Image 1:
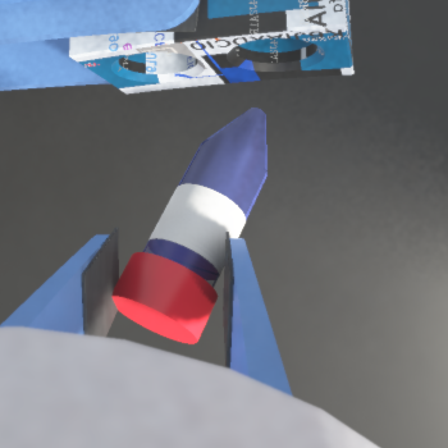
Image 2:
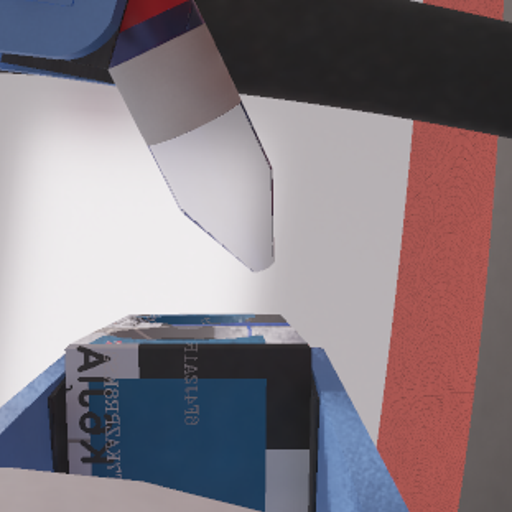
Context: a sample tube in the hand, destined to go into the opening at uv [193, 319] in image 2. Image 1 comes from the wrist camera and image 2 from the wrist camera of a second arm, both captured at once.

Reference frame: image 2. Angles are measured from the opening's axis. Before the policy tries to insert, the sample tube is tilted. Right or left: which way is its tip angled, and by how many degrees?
Right, 25 degrees
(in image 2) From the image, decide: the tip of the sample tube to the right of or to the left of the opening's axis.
right
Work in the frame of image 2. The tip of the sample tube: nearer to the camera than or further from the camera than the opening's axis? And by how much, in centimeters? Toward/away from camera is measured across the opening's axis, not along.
nearer, 0.84 cm
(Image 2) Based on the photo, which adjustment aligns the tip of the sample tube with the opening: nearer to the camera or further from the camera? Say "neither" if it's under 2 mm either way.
further
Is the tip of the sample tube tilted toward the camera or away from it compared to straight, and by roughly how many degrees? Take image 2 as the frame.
Away from the camera, 21°
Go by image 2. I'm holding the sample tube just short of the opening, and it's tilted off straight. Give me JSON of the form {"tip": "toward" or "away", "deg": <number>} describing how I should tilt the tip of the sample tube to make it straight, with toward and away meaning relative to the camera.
{"tip": "toward", "deg": 21}
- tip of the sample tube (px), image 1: (257, 113)
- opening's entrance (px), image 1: (275, 56)
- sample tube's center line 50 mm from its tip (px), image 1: (184, 258)
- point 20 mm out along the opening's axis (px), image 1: (278, 126)
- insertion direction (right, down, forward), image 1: [-0.01, -1.00, 0.01]
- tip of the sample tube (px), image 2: (262, 266)
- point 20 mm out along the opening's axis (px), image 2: (193, 229)
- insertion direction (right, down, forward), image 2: [0.00, 0.99, 0.17]
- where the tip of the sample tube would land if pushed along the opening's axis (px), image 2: (262, 322)
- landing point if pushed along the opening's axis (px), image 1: (256, 75)
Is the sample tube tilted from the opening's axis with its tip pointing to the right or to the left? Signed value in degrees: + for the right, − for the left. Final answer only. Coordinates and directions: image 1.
+23
